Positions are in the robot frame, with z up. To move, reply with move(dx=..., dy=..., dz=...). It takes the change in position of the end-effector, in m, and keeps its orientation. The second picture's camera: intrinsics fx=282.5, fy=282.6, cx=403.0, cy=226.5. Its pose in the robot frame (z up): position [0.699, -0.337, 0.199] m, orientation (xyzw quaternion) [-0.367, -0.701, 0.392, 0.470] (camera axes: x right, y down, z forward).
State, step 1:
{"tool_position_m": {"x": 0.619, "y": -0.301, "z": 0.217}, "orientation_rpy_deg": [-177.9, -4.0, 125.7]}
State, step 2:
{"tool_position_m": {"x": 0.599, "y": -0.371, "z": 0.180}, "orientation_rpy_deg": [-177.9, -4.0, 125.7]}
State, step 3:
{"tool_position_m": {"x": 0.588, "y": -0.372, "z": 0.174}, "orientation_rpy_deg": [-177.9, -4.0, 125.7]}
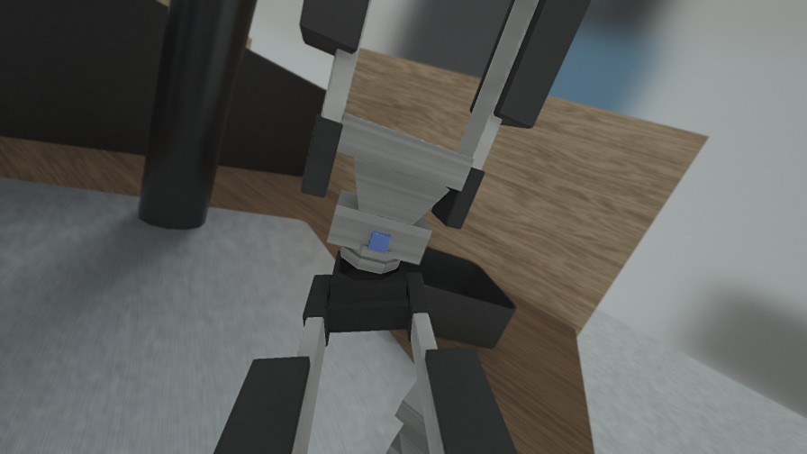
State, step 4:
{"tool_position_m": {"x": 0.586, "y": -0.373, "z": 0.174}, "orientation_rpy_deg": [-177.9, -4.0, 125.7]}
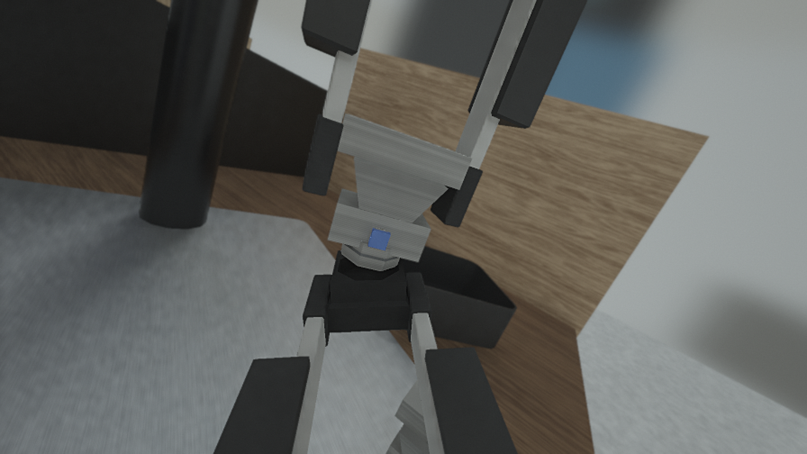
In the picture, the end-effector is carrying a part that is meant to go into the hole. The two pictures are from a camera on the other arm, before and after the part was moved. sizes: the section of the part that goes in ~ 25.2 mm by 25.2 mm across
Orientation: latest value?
[-177.9, -4.0, 125.7]

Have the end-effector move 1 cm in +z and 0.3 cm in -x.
move(dx=-0.003, dy=0.000, dz=0.010)

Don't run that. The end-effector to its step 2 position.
move(dx=0.013, dy=0.002, dz=0.006)
